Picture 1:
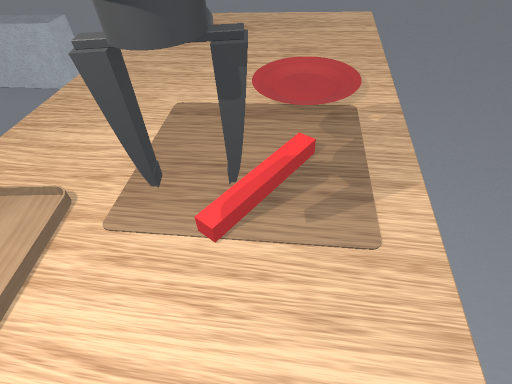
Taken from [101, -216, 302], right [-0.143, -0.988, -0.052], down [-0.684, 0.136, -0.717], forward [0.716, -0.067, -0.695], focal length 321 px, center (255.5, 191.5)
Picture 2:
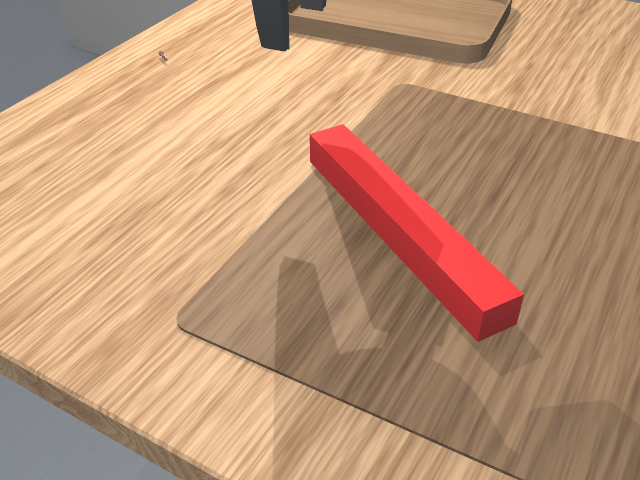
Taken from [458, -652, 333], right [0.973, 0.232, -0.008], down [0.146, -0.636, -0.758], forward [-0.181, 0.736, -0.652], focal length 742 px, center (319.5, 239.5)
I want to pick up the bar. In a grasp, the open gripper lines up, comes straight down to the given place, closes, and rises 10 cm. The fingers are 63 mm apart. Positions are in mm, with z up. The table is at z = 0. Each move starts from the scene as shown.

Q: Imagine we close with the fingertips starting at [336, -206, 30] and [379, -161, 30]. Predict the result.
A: The fingers miss it, and close on air.

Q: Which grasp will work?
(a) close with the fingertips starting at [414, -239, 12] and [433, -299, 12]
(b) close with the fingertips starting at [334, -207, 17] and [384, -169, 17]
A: (b)

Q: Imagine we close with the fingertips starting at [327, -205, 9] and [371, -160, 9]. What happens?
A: It's held firmly, and lifts cleanly.

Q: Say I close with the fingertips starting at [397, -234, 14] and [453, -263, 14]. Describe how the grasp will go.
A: A finger hits the bar on the way in.

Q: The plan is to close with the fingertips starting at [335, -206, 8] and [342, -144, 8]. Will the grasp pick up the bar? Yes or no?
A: No

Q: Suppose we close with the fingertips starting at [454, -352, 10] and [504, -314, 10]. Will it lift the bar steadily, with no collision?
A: Yes

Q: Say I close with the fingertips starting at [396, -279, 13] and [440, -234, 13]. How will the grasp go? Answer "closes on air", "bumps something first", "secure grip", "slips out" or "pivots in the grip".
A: secure grip
